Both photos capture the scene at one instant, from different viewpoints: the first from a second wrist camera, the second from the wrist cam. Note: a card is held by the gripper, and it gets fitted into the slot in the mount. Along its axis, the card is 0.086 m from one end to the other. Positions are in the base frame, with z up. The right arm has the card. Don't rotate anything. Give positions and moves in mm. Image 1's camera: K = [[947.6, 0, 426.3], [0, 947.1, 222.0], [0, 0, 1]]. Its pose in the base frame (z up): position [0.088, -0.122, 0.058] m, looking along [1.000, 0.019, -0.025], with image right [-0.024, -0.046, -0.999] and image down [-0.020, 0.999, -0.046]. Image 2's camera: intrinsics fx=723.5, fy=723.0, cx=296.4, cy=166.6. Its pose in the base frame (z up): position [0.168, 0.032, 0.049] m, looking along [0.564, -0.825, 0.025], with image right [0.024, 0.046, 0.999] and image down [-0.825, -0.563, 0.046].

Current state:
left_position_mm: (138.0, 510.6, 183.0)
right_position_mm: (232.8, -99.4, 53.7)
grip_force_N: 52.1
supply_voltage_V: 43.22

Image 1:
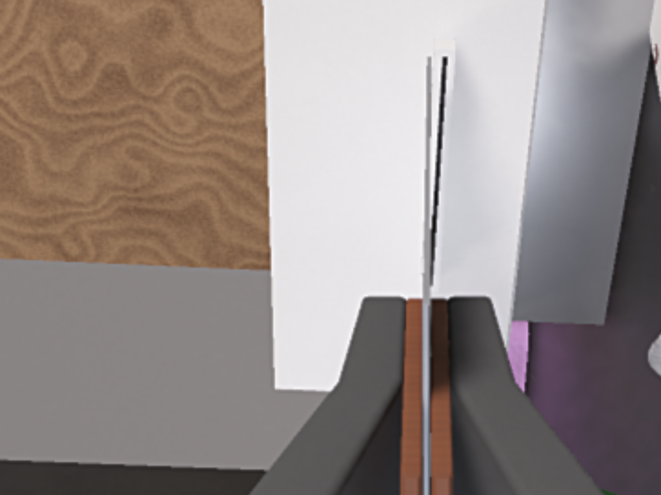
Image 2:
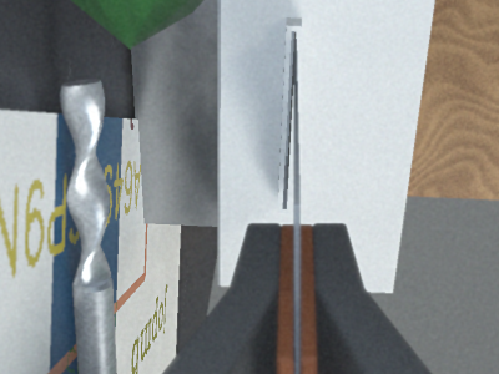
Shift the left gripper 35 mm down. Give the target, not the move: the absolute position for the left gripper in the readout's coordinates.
(138.0, 510.6, 148.0)
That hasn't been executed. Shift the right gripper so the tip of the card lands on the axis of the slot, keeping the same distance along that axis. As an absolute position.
(233.3, -98.4, 51.9)
